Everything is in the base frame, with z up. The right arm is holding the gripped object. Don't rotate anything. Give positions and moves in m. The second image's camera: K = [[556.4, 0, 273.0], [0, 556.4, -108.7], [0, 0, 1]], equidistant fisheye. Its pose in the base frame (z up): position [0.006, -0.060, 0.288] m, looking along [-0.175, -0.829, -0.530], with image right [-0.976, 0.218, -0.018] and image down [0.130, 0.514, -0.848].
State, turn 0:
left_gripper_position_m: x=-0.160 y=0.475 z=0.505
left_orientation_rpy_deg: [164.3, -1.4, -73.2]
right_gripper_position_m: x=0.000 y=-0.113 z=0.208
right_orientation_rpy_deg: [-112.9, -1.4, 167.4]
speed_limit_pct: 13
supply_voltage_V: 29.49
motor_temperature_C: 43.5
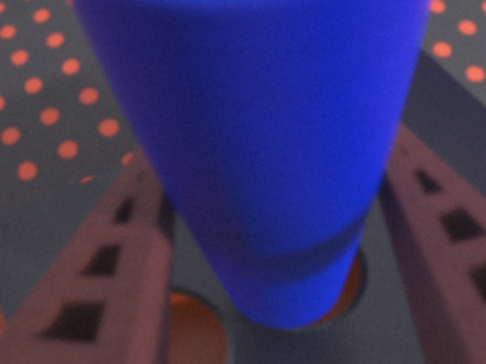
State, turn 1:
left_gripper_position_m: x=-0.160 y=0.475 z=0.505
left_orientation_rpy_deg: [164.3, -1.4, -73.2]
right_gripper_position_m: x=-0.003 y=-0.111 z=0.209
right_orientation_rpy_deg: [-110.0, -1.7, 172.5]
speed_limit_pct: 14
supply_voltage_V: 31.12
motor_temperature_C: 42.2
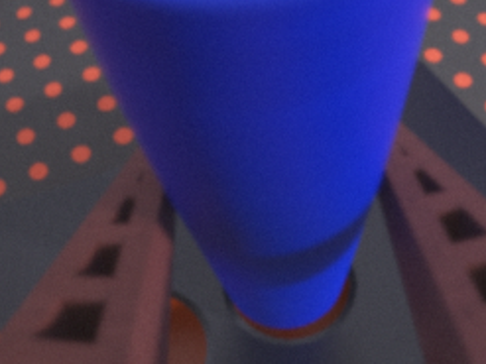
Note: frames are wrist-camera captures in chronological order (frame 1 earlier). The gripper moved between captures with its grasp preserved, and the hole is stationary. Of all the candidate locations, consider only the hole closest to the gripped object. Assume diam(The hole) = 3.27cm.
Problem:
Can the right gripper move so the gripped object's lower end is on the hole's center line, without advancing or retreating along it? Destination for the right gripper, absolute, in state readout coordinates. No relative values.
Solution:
x=-0.004 y=-0.111 z=0.209
